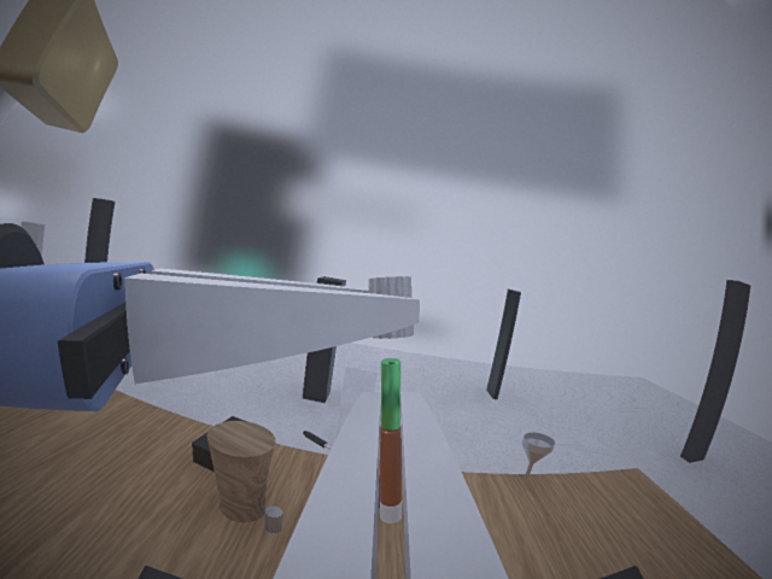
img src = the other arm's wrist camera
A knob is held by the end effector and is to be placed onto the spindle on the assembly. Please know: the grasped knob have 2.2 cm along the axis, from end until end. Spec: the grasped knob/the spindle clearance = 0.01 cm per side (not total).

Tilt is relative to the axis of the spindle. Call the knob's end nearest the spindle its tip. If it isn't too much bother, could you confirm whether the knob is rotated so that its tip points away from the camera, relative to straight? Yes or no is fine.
No
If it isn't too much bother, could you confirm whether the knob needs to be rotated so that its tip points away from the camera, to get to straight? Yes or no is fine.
Yes
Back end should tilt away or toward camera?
toward
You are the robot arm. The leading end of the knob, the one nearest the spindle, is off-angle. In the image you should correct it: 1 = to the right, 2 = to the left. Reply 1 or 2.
2
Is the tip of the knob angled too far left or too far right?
Too far right
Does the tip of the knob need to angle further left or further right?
Further left
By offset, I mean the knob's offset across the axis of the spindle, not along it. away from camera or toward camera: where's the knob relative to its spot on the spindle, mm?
toward camera, 7.1 mm
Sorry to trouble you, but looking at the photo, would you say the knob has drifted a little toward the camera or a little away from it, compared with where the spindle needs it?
toward
